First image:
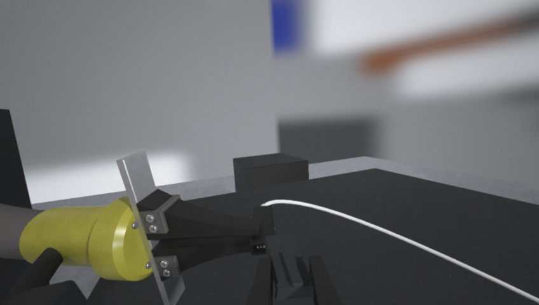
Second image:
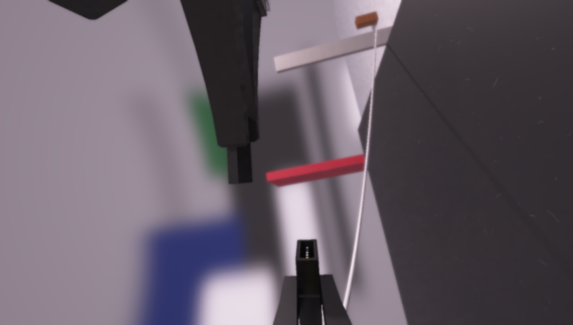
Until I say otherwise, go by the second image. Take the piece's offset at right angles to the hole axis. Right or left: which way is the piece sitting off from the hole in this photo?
left

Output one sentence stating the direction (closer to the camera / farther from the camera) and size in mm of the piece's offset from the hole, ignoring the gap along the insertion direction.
The piece is 13.3 mm farther from the camera.

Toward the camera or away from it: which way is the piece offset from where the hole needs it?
Away

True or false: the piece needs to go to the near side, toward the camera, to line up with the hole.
True

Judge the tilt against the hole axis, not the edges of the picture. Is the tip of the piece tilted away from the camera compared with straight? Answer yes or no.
no

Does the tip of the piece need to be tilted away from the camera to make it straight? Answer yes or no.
yes
